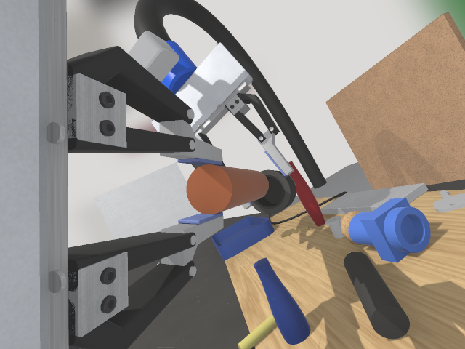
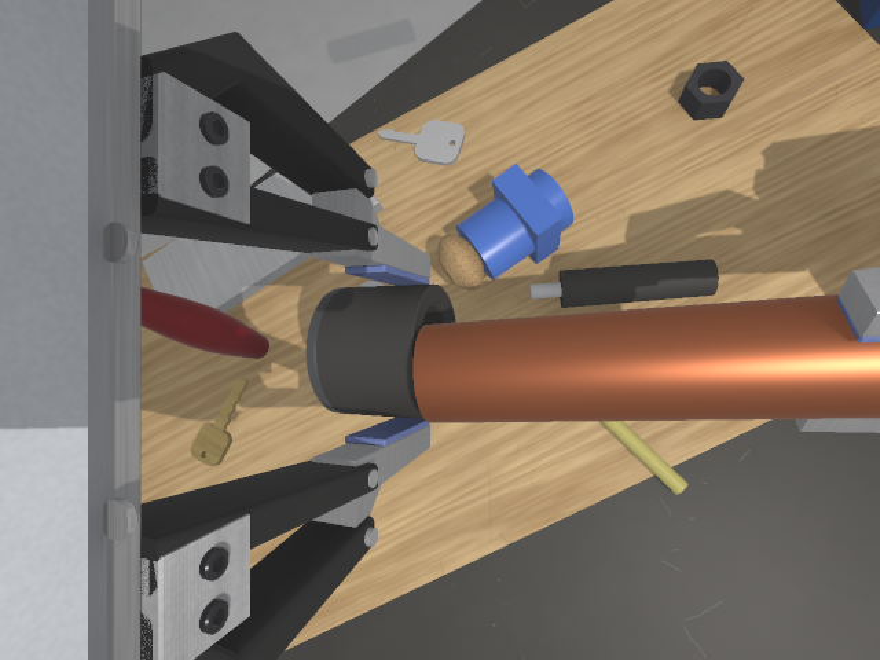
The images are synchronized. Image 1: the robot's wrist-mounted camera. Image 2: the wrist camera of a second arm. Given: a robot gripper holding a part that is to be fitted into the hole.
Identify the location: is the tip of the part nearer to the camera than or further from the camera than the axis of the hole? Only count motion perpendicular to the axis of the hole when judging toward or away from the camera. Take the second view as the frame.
nearer
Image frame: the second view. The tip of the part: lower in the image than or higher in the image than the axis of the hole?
lower
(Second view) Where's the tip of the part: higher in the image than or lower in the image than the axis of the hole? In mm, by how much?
lower, 7.4 mm
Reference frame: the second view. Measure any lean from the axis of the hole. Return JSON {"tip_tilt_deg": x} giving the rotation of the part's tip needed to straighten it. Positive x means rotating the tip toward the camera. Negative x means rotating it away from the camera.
{"tip_tilt_deg": -2}
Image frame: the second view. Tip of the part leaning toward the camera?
Yes
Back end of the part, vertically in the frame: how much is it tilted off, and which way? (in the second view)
4°, up
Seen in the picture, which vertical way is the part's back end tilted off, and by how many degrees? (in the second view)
Up, 4°
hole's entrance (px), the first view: (268, 192)
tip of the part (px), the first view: (254, 185)
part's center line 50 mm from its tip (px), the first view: (240, 186)
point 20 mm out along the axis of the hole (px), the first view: (262, 193)
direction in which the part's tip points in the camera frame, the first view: [0.32, 0.01, 0.95]
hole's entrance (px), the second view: (438, 351)
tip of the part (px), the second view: (430, 373)
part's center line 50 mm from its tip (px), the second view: (591, 366)
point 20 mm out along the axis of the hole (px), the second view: (493, 352)
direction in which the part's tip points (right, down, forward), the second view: [-0.96, 0.06, 0.28]
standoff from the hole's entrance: 2.6 mm
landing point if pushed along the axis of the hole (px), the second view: (422, 373)
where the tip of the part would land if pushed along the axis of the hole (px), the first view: (255, 185)
